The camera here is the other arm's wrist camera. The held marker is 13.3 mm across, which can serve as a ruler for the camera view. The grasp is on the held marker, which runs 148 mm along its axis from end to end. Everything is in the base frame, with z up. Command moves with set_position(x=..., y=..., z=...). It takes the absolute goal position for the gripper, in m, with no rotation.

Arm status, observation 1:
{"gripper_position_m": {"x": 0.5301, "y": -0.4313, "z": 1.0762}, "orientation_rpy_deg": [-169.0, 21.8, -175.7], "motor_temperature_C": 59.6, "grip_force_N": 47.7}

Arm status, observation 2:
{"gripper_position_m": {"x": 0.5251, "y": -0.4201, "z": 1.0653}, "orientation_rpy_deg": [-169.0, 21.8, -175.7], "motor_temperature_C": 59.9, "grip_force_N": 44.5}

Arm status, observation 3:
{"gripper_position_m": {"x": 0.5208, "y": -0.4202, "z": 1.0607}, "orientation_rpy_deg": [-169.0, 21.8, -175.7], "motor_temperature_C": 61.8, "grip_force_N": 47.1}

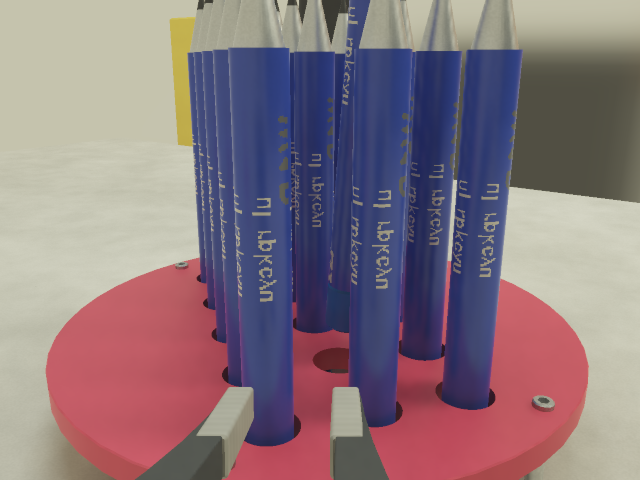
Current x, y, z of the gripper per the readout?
{"x": 0.5208, "y": -0.4202, "z": 1.0607}

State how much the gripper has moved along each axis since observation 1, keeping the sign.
{"x": -0.0093, "y": 0.0111, "z": -0.0155}

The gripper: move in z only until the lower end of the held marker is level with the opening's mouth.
set_position(x=0.5208, y=-0.4202, z=1.0493)

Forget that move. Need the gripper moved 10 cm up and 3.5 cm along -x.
set_position(x=0.4858, y=-0.4202, z=1.1607)
